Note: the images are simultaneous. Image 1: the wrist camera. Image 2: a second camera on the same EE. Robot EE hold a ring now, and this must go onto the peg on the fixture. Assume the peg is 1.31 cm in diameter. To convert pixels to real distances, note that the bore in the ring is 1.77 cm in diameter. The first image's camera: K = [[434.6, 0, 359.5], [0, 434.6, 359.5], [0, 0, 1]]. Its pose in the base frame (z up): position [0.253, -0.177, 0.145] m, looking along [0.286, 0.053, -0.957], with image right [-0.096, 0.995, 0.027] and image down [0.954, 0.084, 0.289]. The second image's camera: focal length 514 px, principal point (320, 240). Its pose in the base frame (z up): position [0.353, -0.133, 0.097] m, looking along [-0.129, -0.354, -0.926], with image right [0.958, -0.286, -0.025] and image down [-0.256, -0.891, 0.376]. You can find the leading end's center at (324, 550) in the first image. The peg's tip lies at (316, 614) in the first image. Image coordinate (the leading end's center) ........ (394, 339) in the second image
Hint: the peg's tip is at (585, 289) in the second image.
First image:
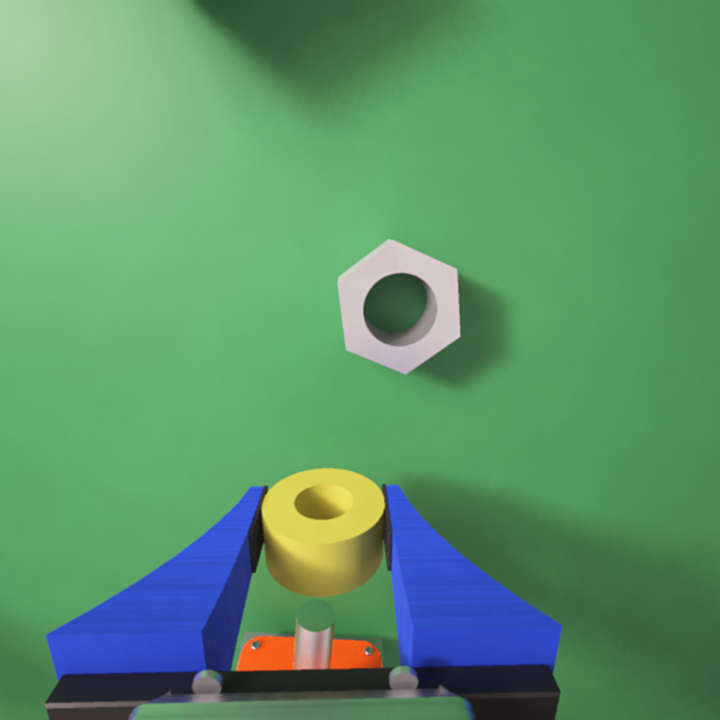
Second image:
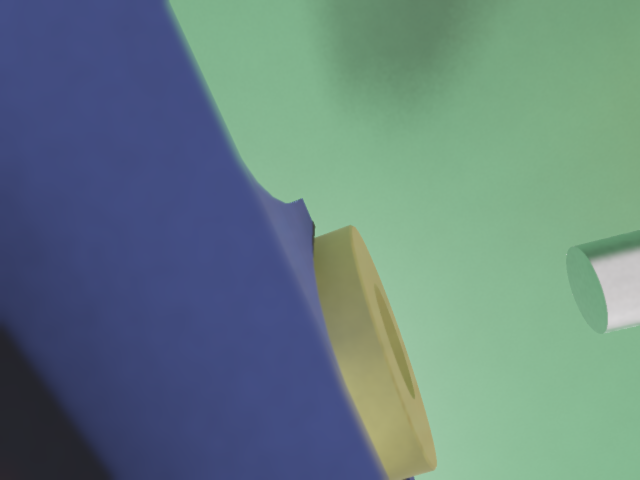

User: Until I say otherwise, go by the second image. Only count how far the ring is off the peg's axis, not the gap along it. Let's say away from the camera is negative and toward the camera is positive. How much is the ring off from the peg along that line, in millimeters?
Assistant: +2.8 mm
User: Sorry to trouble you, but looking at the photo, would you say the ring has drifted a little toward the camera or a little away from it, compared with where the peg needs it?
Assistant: toward
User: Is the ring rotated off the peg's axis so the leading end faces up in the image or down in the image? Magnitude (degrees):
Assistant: up, 5°
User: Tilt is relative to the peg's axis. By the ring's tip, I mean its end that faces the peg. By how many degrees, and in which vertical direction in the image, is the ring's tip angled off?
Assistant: 5° up
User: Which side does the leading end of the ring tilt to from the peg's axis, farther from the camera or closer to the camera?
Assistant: closer
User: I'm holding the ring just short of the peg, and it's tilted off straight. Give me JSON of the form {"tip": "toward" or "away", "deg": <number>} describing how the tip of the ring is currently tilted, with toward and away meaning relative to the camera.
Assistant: {"tip": "toward", "deg": 2}
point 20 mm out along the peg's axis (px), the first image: (320, 566)
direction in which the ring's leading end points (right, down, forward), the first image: [-0.01, 0.95, 0.30]
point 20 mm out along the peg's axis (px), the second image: (450, 321)
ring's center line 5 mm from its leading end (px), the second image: (362, 349)
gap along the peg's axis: 28.7 mm
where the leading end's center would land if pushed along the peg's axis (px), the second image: (593, 292)
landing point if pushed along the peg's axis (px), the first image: (318, 621)
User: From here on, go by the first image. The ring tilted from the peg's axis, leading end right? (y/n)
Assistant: yes
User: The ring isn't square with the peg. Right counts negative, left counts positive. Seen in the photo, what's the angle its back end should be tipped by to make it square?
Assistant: -5°
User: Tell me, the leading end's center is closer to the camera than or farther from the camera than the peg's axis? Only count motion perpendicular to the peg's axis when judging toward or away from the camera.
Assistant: closer
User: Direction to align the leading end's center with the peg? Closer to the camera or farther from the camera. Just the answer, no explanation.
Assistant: farther
